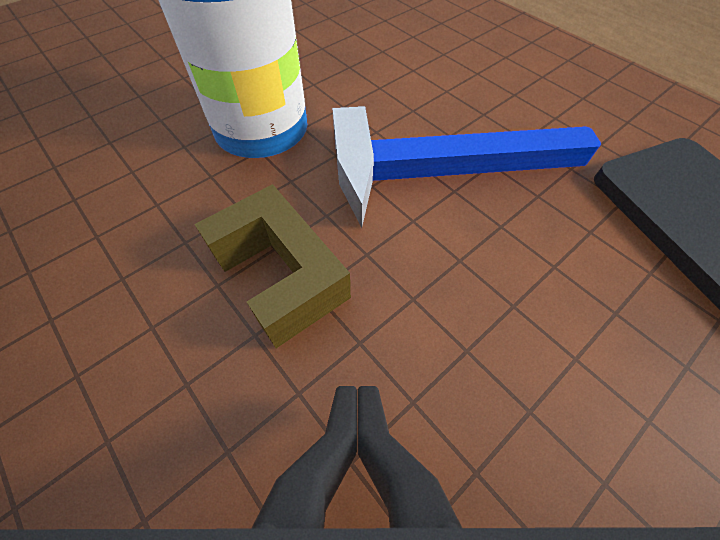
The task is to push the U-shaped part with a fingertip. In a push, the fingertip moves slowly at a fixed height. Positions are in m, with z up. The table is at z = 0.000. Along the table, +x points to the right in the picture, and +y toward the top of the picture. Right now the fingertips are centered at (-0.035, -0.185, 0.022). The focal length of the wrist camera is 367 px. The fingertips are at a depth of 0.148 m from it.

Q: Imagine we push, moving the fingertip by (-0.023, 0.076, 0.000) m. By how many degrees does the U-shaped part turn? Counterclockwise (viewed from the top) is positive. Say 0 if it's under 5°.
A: 17

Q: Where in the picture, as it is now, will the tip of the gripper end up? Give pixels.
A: (313, 243)

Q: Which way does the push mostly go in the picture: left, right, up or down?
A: up

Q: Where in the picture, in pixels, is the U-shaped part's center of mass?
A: (281, 257)
